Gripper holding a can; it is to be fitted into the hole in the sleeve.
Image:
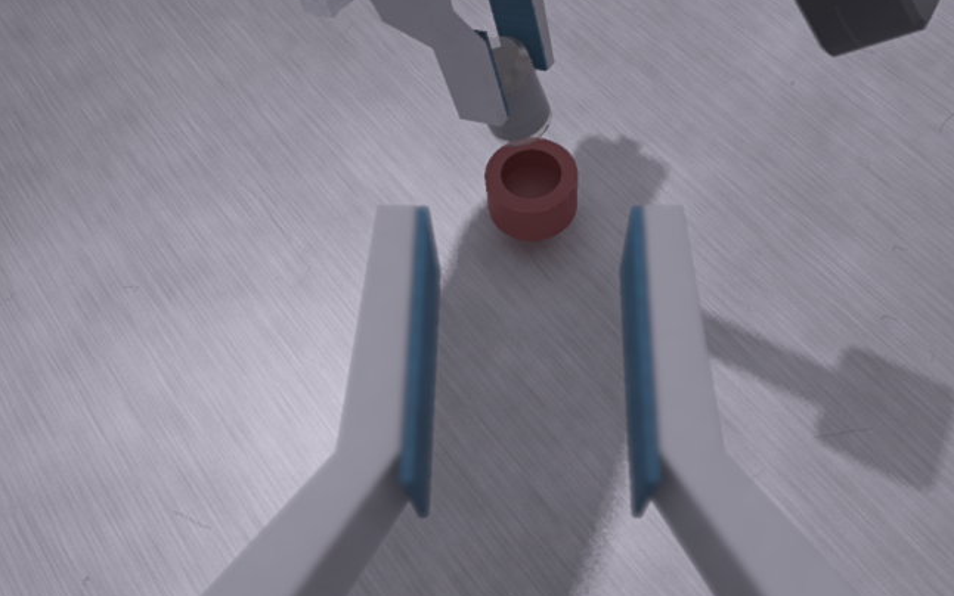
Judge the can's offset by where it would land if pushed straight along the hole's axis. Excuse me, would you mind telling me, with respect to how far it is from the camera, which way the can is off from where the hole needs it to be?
Too near the camera
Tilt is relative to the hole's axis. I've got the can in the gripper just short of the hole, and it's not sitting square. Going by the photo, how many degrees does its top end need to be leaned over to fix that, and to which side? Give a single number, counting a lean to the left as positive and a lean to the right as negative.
-14°
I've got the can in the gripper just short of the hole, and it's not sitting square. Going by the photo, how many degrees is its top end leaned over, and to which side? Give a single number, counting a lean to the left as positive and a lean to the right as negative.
14°
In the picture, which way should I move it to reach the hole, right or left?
right
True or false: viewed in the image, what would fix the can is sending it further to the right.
True
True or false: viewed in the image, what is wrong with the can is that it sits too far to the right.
False
